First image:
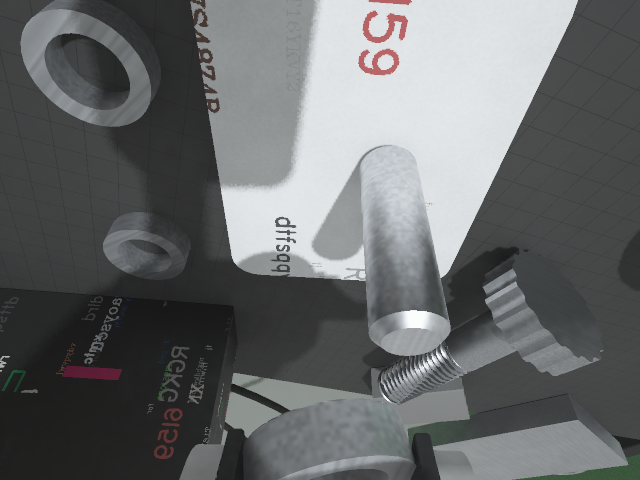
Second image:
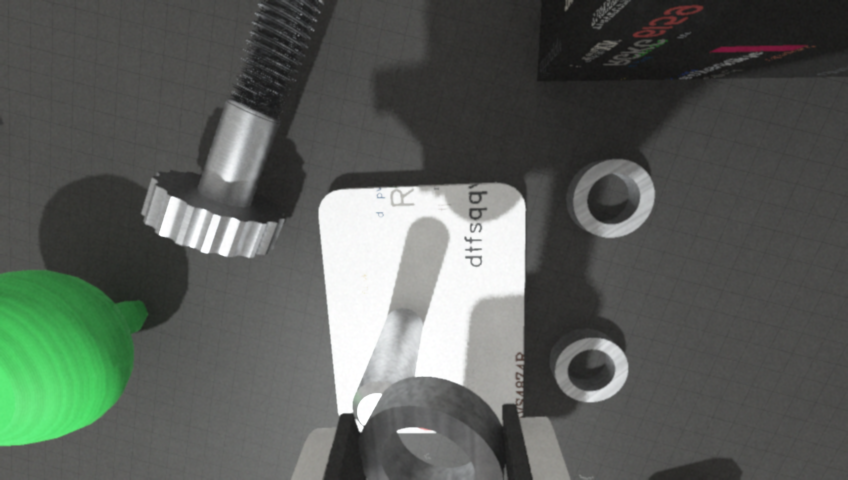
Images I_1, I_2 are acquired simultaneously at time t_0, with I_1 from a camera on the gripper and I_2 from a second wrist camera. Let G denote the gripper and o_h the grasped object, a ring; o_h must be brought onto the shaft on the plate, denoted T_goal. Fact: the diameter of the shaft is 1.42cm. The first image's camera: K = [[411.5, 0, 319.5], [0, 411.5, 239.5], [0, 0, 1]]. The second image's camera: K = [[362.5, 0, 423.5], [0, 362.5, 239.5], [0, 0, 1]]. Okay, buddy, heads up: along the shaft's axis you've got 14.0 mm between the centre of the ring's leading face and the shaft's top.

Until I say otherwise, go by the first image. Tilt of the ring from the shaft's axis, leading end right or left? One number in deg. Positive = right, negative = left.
-13
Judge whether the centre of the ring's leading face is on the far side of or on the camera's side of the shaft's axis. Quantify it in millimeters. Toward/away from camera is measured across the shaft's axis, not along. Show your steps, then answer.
The first image: leading end at (322, 436), shaft at (410, 342)
The second image: leading end at (437, 432), shaft at (379, 413)
Let g be the gap along the axis, d the offset away from the first image's camera, and s the offset to the right in the first image
s ≈ -15.3 mm
In the first image it looks 13.5 mm out along the axis: 0.89 g + 0.45 d + 0.05 s = 13.5
In the second image it looks 0.4 mm out along the axis: 0.62 g - 0.7 d + 0.36 s = 0.4
Solving: g = 14.0 mm, d = 4.0 mm
=> 4.0 mm to the far side
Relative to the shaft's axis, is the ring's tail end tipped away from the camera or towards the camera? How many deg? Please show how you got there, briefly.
If it were straight, the ring would be seen about 74° from end-on
It's seen about 70° from end-on
Its tail end leans 74 - 70 = 4° towards the camera, so its leading end points away from the camera
=> 4° towards
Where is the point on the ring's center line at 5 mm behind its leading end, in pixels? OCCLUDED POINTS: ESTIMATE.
(329, 469)
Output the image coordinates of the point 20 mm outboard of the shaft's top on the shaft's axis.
(427, 472)
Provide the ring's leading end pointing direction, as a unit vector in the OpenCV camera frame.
[-0.19, -0.68, 0.71]
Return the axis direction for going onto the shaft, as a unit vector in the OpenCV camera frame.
[0.03, -0.75, 0.66]
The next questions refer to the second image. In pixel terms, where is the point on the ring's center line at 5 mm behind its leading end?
(430, 454)
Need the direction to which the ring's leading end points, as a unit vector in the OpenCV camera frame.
[0.27, -0.29, 0.92]
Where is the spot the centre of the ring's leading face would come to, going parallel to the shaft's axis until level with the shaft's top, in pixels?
(439, 388)
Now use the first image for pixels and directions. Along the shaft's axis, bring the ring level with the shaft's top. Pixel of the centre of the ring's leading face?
(324, 355)
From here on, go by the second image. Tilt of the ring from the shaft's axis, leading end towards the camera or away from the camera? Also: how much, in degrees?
8° towards
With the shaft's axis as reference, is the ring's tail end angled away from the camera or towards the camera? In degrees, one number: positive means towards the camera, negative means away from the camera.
-8
